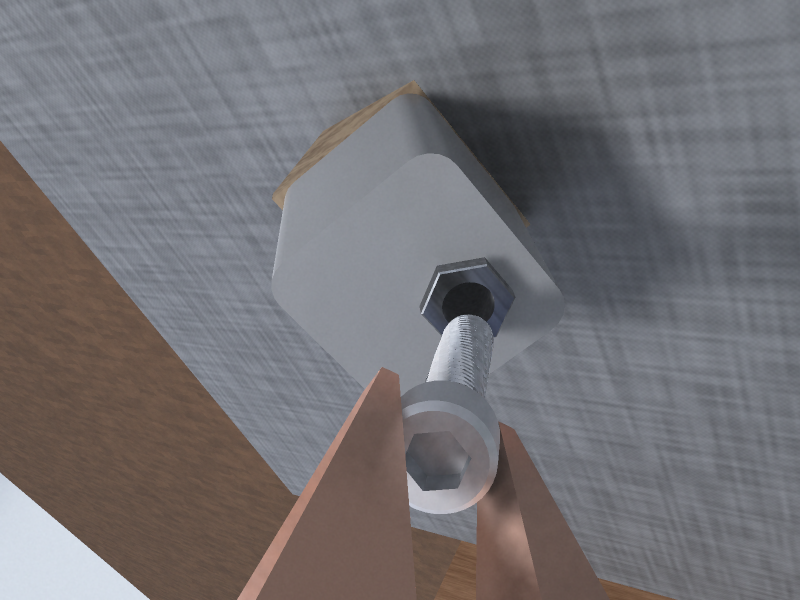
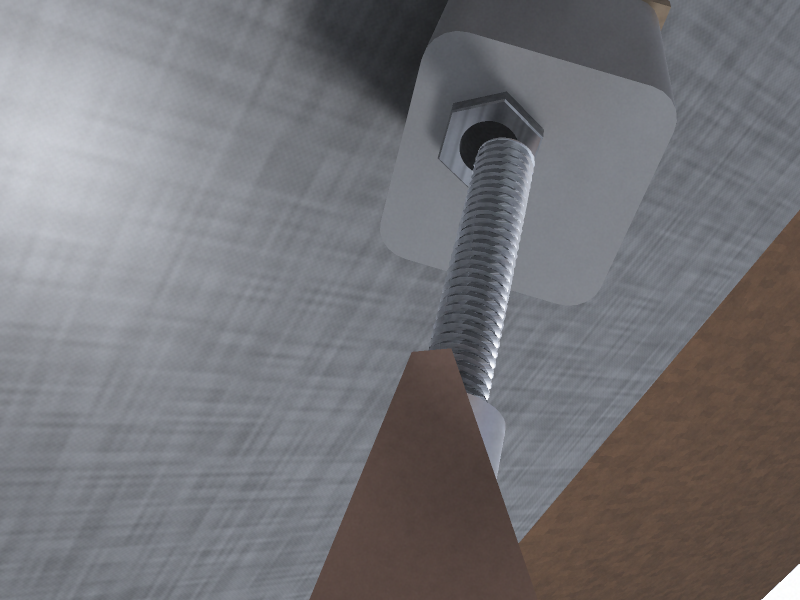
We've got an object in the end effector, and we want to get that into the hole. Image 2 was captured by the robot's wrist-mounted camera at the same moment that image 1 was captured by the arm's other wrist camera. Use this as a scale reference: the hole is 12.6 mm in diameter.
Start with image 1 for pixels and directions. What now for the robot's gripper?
Swing the object's tail end 8 degrees to the right and 17 degrees away from the viewer, pivoting on its tip. Move the object 2 mm to the right and 4 mm toward the viewer. Then push it straight in.
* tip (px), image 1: (468, 338)
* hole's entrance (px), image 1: (468, 306)
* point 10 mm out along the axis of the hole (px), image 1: (474, 326)
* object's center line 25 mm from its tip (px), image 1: (460, 370)
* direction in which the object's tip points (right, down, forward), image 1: [0.15, -0.22, 0.96]
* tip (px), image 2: (505, 157)
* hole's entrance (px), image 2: (489, 149)
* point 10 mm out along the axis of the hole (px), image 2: (484, 170)
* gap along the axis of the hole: 8 mm
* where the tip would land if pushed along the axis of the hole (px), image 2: (508, 141)
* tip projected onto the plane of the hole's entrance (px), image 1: (464, 322)
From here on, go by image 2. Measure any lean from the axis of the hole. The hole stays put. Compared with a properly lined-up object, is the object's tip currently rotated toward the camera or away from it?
The tip is rotated 18° toward the camera.
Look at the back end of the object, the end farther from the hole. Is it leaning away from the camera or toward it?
Away
